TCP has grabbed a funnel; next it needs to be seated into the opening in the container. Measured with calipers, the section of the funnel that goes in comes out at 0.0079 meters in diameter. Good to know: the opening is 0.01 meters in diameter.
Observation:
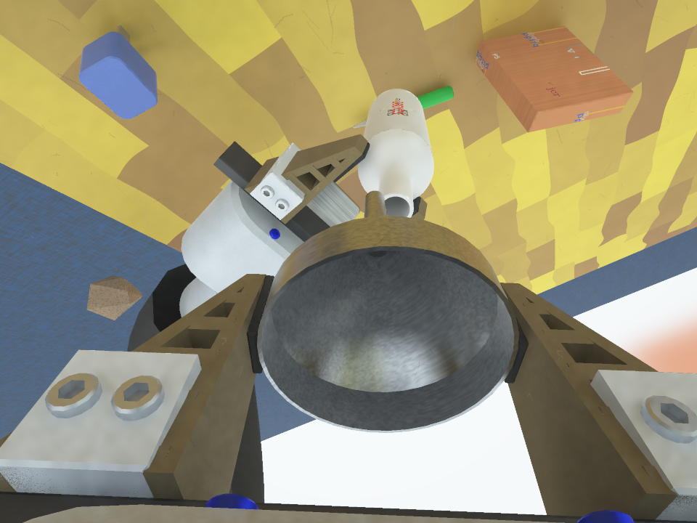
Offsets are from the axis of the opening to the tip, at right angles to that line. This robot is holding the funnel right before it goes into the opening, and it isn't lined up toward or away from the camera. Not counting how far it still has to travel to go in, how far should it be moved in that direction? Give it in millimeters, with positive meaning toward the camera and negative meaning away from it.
-6.4 mm

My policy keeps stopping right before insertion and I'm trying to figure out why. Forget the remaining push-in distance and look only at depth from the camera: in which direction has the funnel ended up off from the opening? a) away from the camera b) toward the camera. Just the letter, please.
b

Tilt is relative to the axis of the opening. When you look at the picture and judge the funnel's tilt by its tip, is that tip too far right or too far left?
The tip is too far left.

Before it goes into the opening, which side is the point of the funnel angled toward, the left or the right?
It's angled toward the left.

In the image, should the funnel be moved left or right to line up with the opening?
Right

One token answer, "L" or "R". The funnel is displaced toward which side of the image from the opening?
L

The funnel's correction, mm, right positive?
7.0 mm

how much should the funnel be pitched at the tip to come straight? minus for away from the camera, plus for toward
+1.8°
